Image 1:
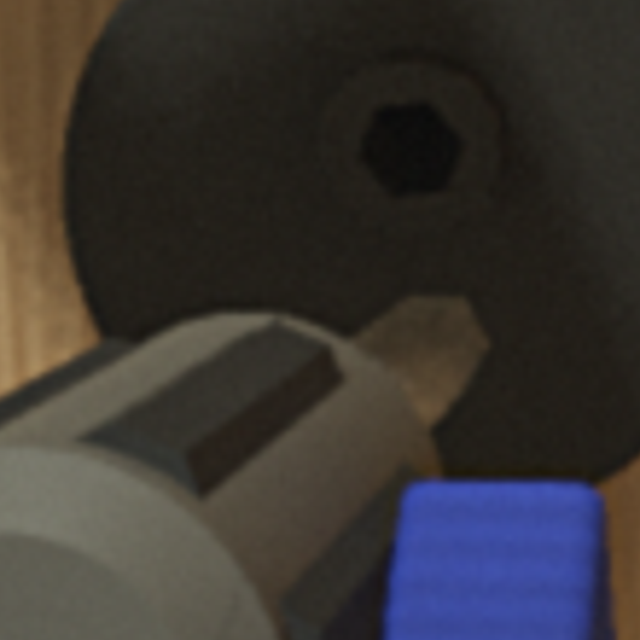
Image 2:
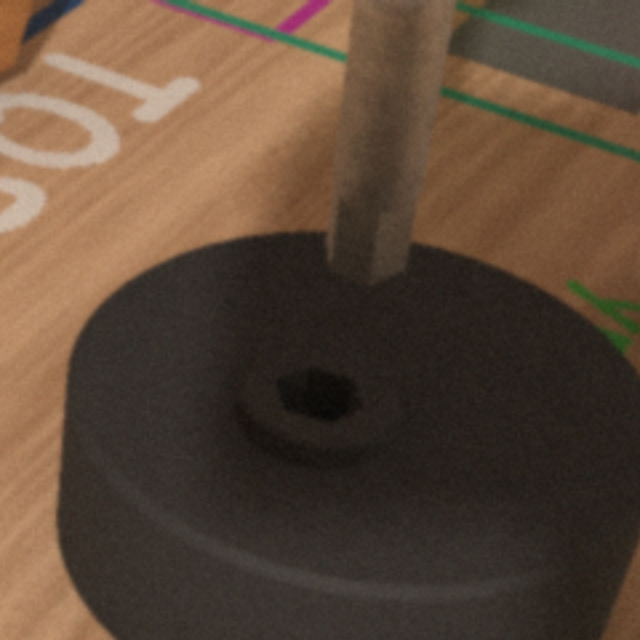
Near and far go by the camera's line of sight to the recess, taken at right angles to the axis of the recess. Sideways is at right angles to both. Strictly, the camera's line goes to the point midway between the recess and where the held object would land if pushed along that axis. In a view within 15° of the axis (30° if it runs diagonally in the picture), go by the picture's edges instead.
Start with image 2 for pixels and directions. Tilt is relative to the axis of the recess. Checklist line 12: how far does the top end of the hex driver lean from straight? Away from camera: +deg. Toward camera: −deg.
-12°

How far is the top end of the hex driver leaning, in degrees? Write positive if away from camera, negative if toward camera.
-12°

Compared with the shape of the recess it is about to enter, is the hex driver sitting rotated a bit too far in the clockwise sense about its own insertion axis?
Yes

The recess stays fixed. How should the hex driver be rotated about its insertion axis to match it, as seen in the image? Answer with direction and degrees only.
counterclockwise 8 degrees

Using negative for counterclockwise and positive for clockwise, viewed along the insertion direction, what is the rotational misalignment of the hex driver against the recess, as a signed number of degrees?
+8°

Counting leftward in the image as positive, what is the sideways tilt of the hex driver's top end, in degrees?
2°

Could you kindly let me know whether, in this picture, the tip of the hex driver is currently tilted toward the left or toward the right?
The tip is tilted toward the right.

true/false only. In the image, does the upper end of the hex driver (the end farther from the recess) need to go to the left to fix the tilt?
false

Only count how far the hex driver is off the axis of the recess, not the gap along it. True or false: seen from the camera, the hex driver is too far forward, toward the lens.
False

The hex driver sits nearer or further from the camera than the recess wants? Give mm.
Further, 14.4 mm.

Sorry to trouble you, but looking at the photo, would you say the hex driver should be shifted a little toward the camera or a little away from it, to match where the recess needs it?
toward

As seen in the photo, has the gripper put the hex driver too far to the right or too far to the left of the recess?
It has put it too far to the right.
